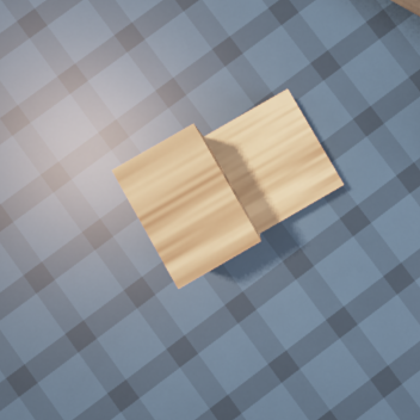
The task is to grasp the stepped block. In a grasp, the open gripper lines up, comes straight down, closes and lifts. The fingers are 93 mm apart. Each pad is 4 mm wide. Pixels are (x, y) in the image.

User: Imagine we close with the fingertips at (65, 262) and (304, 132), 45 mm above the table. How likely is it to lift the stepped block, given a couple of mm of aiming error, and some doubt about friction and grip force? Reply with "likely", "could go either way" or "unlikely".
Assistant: could go either way
